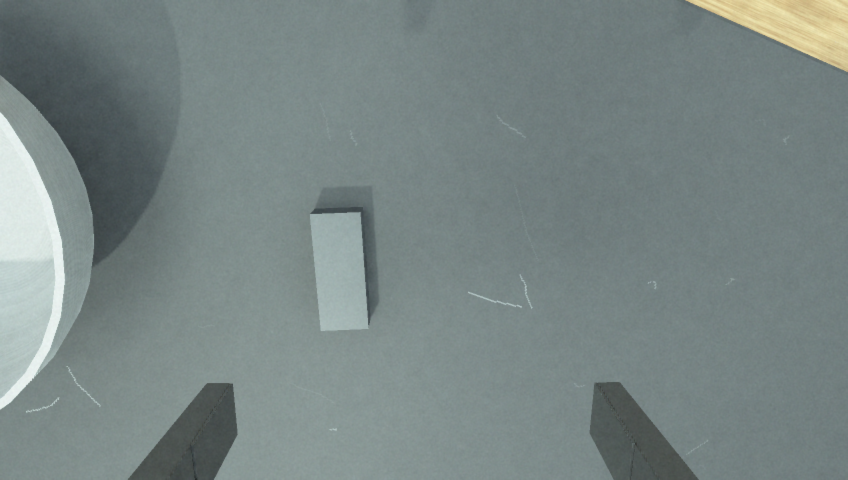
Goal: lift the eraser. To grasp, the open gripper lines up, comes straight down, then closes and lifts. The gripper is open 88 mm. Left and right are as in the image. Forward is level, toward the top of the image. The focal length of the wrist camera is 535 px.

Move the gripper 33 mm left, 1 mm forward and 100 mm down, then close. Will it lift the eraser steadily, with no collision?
No

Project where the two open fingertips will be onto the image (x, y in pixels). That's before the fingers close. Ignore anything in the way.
[234, 276] and [441, 276]

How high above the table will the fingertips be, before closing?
20 mm
